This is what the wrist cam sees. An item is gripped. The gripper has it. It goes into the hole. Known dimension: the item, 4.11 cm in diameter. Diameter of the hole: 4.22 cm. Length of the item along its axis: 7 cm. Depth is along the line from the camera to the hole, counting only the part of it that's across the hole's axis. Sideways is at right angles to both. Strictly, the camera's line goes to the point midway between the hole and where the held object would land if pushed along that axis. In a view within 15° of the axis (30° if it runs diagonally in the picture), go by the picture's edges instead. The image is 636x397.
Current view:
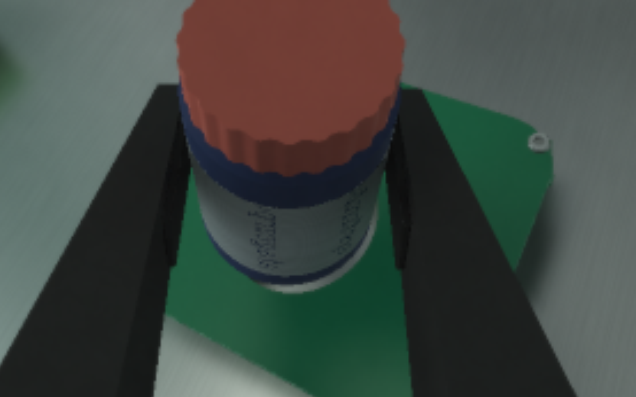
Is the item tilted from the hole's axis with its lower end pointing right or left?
Left
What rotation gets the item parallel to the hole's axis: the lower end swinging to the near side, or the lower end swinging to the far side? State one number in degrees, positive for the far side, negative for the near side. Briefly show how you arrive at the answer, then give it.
Lower end at (287, 201)
50 mm back along its center line: (289, 98)
If it were straight, that would be at (217, 86)
The difference has a component of 41.0 px to the near side
At about 4.05 px/mm, that's 41.0 / 4.05 = 10.1 mm
Its back end leans asin(10.1 / 50) = 12° that way, so its lower end points to the far side
So: -12
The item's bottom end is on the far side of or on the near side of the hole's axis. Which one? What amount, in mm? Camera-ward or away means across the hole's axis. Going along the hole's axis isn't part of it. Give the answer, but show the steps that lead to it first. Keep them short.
Lower end at (287, 201), hole at (300, 214)
Gap along the axis ≈ 21.5 mm
Pushed straight in, it lands at (310, 238)
Its miss has a component of 26.2 px to the near side
Scale that way ≈ 3.41 px/mm
Offset = 26.2 / 3.41 = 7.7 mm
So: Near side, 7.7 mm
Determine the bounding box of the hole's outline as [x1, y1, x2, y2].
[225, 144, 377, 292]
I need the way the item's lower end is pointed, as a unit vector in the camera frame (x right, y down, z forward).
[-0.03, 0.59, 0.80]
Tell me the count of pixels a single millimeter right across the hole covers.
3.8
